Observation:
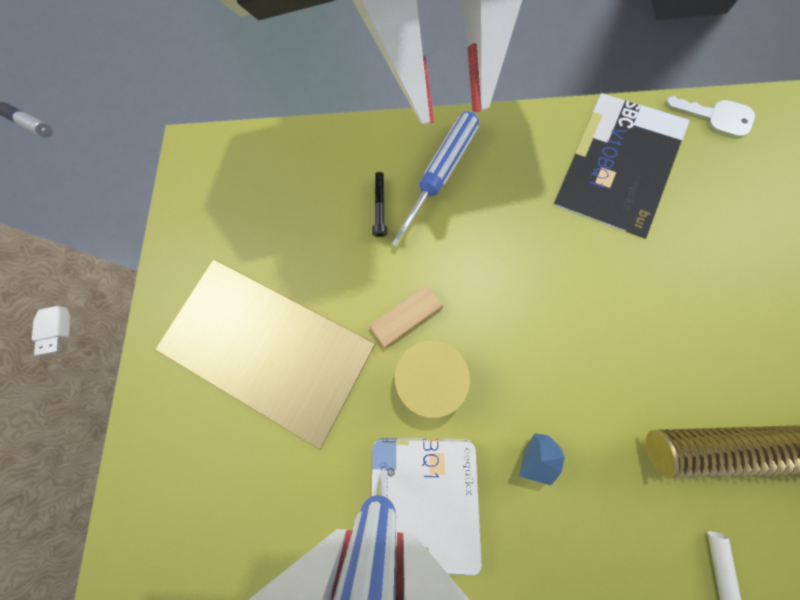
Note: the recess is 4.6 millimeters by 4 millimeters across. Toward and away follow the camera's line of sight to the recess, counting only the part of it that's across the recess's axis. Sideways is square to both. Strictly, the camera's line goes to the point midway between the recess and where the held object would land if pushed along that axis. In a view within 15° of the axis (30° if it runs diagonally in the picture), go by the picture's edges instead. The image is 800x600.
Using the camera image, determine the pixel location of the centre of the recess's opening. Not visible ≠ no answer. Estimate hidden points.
x=390, y=472
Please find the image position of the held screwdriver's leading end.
x=383, y=473
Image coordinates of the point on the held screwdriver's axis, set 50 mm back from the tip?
x=376, y=527
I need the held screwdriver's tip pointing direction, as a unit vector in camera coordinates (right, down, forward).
[0.01, 0.19, 0.98]
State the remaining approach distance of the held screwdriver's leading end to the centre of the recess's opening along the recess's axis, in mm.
7.1 mm
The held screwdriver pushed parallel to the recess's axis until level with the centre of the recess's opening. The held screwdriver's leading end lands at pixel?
x=385, y=469
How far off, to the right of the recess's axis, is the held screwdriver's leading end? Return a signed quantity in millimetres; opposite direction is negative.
-2.8
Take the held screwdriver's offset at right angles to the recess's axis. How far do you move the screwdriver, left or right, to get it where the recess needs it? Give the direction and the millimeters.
2.8 mm right
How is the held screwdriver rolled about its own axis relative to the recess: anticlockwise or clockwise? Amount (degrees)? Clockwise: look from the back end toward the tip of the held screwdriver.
Unclear from this view: probably between 28° clockwise and 2° anticlockwise. I'd look again from closer, or from another side.
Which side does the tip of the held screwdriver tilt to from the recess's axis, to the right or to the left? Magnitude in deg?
Left, 5°
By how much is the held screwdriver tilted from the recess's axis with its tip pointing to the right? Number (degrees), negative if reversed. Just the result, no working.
-5
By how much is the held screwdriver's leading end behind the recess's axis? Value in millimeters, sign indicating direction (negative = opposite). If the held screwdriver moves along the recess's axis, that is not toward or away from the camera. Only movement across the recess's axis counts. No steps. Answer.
-0.5
